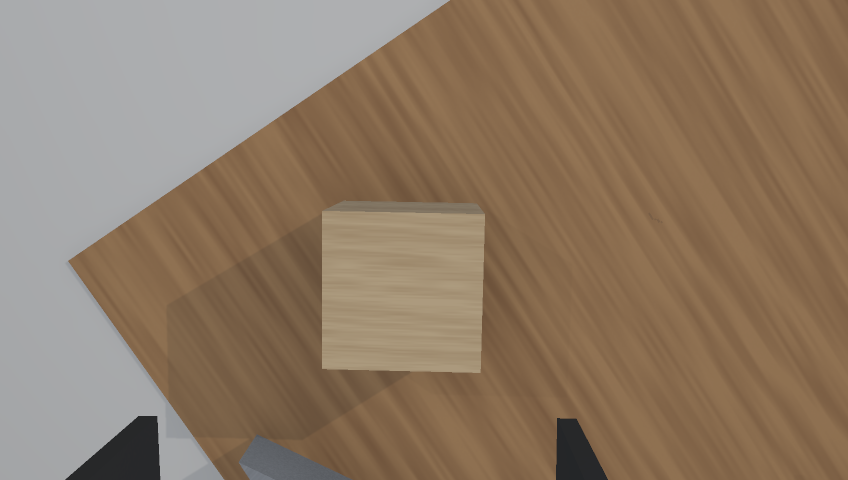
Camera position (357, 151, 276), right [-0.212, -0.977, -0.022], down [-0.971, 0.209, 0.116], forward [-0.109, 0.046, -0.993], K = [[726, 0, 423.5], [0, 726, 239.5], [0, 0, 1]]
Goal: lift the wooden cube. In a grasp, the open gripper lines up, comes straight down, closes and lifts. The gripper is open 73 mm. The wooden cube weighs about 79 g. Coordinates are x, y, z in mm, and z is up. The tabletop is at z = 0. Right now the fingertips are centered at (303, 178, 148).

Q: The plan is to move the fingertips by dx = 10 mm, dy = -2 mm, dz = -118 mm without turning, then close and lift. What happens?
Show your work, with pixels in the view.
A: Open fingertips: (290, 294) and (502, 295)
Their height above the table: 31 mm
Way in: clear.
The fingers overlap it by 20 mm from their tips.
Width at the pads: 50 mm
Once gripped, the pads press on it head-on.
Weight: about 79 g
Center of mass: (405, 279), 5 mm horizontally from the middle of where it's gripped
The pads can hold that.
Answer: It's held firmly, and lifts cleanly.
